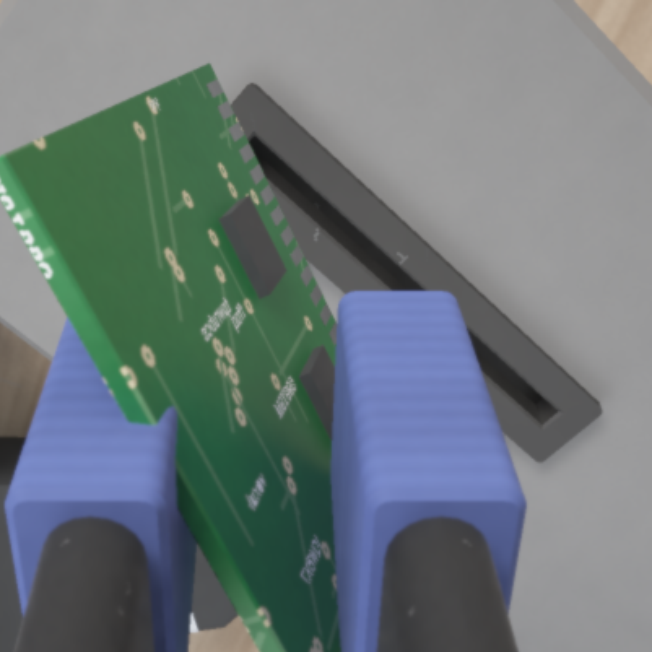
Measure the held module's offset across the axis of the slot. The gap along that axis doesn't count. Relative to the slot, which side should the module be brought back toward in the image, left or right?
Right
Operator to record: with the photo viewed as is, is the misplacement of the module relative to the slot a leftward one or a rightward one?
Leftward
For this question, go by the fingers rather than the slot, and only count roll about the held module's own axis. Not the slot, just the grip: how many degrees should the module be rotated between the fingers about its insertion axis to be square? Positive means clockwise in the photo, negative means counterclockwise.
27°
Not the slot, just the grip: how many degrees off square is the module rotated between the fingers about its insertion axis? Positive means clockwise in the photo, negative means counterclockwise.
-27°
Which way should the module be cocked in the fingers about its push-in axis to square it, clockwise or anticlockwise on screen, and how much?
clockwise, 27°
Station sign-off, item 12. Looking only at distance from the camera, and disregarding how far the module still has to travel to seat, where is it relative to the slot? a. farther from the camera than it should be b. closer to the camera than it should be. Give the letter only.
b
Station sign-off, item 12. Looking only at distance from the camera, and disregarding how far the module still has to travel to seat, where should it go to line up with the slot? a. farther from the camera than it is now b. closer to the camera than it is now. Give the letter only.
a
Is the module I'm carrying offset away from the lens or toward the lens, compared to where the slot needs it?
It's offset toward the lens.
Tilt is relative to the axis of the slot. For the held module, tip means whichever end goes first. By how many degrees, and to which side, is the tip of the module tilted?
9° to the right
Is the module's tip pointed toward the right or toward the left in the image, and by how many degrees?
Toward the right, 9°
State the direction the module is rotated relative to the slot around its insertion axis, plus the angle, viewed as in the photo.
clockwise, 21°
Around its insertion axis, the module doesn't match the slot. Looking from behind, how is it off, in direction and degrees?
Clockwise by 21°
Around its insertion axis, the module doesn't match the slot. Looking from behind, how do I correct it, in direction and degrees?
Counter-clockwise by 21°
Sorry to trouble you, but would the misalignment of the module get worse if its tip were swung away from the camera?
Yes
